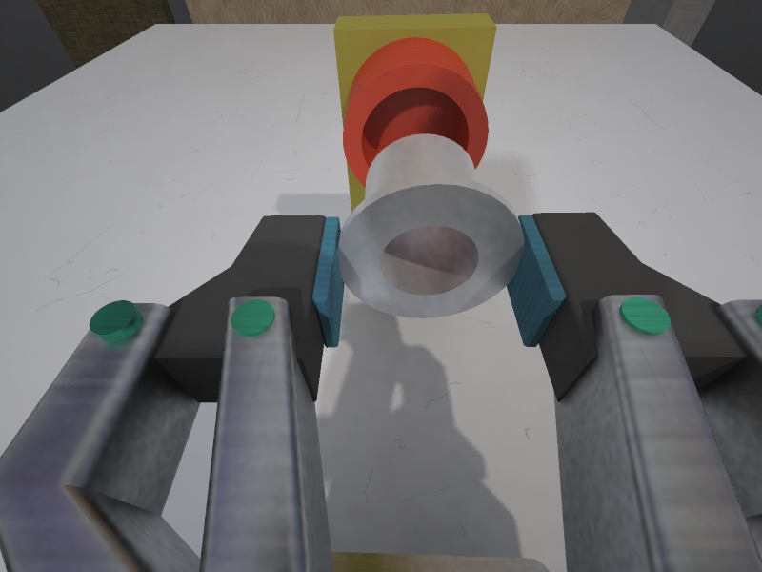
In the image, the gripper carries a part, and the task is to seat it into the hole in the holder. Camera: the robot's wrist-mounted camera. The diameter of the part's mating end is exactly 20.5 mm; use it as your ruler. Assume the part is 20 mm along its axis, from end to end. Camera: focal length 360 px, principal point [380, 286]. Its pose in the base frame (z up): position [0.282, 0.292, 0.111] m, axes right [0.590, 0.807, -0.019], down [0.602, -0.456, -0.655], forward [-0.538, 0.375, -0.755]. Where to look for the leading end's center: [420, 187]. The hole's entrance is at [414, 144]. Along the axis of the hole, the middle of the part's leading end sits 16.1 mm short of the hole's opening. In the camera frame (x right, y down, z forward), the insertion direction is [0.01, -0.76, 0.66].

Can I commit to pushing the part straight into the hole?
Yes. It's lined up and straight, so guide it straight in.

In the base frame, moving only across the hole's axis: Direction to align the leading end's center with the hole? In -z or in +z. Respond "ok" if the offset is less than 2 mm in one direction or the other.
ok

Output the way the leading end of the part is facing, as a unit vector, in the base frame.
[-0.80, 0.60, 0.00]

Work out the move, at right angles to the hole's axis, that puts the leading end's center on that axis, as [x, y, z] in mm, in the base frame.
[-0.1, -0.1, 0.0]
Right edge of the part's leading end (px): [475, 179]
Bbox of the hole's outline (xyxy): [361, 87, 468, 189]
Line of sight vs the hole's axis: 28°
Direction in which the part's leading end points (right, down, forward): [0.01, -0.75, 0.66]
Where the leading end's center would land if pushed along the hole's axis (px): [415, 144]
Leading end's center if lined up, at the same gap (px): [419, 187]
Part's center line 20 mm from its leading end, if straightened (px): [428, 263]
